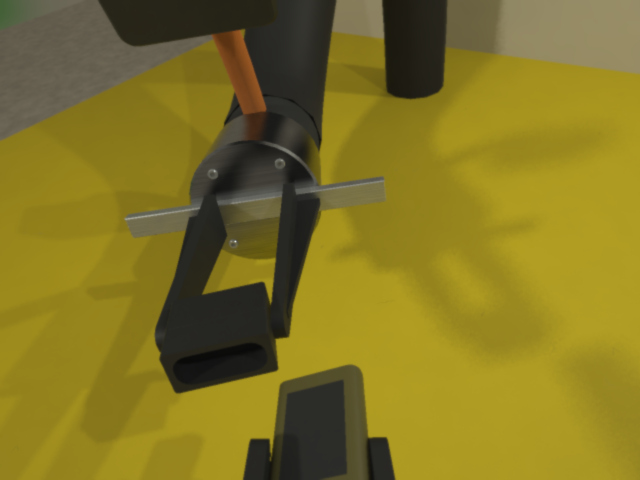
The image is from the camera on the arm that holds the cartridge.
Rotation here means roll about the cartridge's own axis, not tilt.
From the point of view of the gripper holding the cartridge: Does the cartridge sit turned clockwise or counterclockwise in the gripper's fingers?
Counterclockwise
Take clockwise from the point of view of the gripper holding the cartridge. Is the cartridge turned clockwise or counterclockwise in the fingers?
Counterclockwise
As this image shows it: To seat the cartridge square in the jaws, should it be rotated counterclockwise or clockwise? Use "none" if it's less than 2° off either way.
Clockwise
